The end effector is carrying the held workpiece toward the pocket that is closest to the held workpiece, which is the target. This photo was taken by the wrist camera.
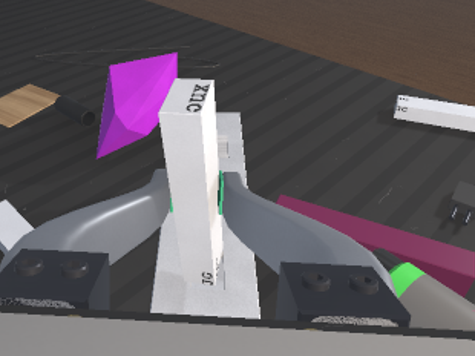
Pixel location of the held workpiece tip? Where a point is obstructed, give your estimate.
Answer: (204, 264)

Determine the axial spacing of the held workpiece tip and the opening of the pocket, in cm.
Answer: 0.72 cm

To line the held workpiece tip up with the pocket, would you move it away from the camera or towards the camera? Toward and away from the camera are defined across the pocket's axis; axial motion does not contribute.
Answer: away

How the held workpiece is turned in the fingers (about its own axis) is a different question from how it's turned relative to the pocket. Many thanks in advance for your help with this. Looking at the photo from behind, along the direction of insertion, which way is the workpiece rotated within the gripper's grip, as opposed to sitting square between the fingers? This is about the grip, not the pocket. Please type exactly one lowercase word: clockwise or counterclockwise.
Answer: clockwise

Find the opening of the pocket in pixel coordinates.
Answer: (207, 269)

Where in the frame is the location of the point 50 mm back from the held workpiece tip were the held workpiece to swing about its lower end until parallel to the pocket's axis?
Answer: (204, 173)

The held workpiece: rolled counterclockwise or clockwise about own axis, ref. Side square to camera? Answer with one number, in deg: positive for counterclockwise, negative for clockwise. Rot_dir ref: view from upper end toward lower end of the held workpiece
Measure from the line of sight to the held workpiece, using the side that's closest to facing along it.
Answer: -16

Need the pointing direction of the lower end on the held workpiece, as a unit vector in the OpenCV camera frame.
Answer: [0.10, 0.77, 0.63]

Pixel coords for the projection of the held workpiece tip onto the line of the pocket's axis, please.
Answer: (207, 258)

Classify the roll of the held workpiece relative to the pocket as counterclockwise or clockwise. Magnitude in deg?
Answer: clockwise, 11°

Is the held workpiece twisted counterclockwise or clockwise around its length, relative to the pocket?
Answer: clockwise

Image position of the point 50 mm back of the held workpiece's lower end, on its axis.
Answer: (195, 178)

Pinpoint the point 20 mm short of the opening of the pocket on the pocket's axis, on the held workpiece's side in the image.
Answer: (208, 238)

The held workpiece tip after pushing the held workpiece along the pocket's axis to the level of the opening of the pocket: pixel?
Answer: (203, 274)

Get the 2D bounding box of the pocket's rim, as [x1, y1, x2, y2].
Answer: [190, 250, 224, 289]

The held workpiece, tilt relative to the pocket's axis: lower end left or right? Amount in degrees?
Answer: right, 4°

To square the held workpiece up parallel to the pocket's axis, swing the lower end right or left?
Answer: left

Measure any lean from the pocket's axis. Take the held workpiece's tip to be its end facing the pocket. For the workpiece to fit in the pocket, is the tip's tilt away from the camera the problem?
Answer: Yes

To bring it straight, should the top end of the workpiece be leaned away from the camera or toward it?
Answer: Lean it 4 degrees away from the camera.
